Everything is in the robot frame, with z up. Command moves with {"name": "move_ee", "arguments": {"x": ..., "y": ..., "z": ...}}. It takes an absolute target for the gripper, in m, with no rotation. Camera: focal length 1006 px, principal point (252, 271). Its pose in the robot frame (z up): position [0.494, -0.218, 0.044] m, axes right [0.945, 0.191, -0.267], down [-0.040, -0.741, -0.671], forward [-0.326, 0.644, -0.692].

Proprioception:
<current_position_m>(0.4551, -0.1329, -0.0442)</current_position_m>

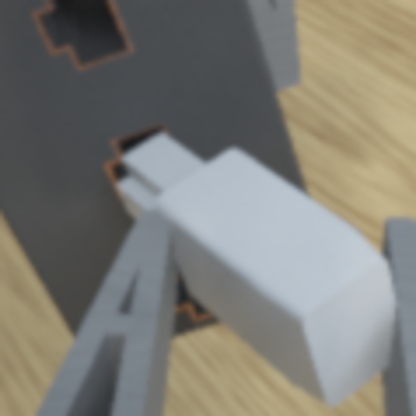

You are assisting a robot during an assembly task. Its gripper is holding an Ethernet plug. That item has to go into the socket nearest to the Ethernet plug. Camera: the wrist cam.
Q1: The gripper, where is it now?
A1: (0.4551, -0.1329, -0.0442)

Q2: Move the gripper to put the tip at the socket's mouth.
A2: {"name": "move_ee", "arguments": {"x": 0.4542, "y": -0.1306, "z": -0.0443}}
